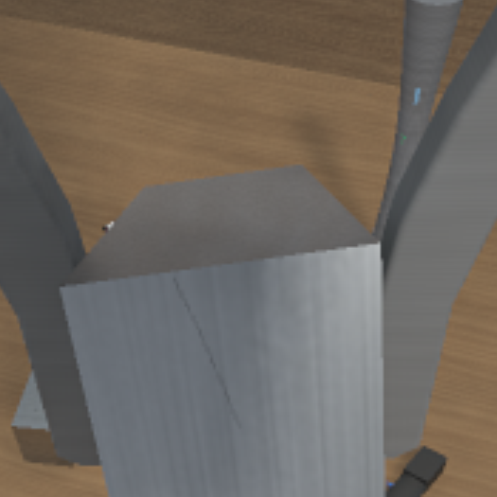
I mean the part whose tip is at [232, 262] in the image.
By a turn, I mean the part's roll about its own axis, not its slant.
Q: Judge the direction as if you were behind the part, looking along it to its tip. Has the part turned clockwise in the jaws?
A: no
